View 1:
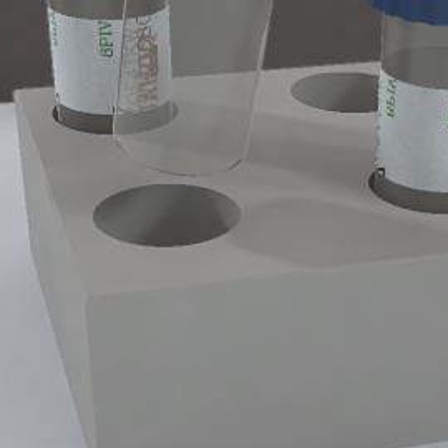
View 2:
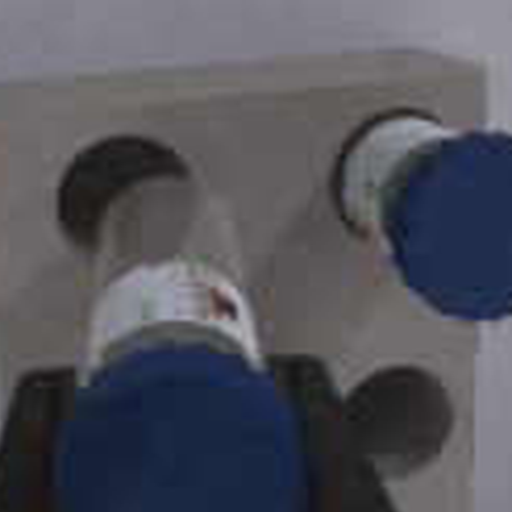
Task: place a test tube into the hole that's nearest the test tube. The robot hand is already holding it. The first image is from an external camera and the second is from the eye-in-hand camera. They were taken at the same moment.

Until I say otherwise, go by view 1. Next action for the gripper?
Tilt the test tube's back end 8 deg left and 8 deg farther from the camera, pivoting on its tip. Shift the test tube 2.8 mm left and 5.7 mm closer to the camera. Then slide it straight in.
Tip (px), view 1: (180, 143)
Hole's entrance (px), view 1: (167, 213)
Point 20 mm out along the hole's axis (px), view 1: (162, 107)
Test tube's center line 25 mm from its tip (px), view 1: (197, 12)
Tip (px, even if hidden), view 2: (166, 239)
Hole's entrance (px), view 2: (127, 207)
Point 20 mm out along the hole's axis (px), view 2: (144, 234)
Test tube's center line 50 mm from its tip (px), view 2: (174, 374)
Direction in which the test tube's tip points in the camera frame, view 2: [-0.05, -0.49, 0.87]
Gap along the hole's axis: 11.0 mm
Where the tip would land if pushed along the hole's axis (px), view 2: (155, 224)
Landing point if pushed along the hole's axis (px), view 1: (182, 200)
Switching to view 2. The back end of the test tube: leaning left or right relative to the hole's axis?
Left
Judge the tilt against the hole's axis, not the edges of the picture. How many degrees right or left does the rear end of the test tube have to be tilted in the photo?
9° right.
